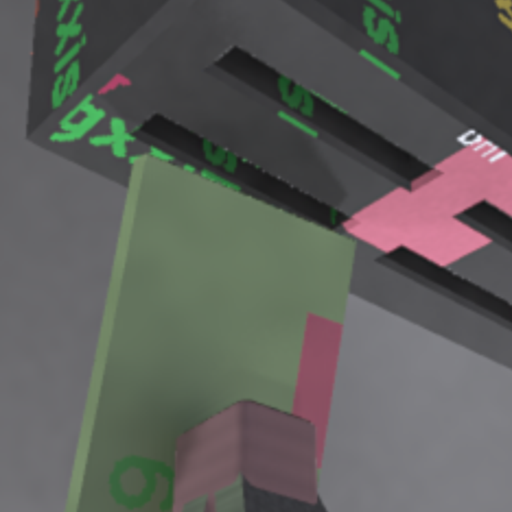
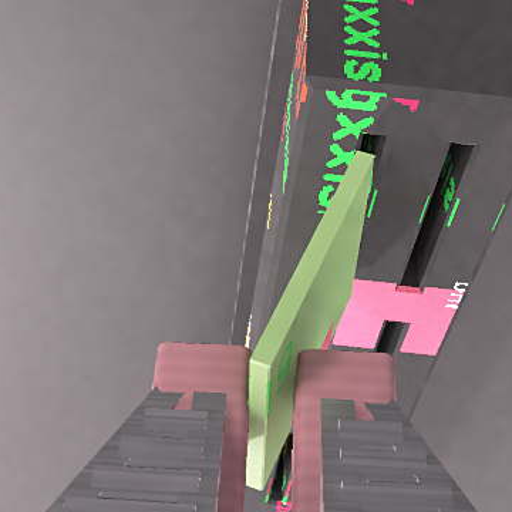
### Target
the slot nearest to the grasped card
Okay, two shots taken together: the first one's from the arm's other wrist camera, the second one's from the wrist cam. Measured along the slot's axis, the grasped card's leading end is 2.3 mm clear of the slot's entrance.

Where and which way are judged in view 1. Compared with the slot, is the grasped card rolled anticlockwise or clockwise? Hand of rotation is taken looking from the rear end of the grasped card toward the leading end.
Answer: Anticlockwise
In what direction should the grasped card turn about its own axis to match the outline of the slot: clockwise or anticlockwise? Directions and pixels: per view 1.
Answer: Clockwise
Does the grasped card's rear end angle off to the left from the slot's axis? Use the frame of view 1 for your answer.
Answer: Yes
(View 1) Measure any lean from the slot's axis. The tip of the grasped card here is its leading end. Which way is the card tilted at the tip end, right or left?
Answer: Right
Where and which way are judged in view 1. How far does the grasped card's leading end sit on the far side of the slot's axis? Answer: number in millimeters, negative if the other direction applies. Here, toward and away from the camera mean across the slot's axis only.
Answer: 0
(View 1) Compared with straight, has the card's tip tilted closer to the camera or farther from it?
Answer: Closer to the camera.
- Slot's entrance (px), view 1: (252, 181)
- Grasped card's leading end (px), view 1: (251, 201)
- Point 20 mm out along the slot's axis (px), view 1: (261, 375)
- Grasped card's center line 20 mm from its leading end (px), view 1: (214, 413)
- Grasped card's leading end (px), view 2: (354, 228)
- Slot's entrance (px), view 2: (353, 216)
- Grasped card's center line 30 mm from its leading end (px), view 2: (263, 417)
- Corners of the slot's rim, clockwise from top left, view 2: (363, 136), (387, 139), (345, 283), (326, 280)
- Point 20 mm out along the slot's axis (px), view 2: (355, 343)
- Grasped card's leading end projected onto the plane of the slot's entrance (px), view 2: (354, 215)
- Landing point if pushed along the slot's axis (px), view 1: (251, 181)
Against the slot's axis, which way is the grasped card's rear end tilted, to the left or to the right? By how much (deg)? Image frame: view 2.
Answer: Left, 19 degrees
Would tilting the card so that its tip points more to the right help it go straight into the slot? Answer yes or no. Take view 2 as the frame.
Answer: no
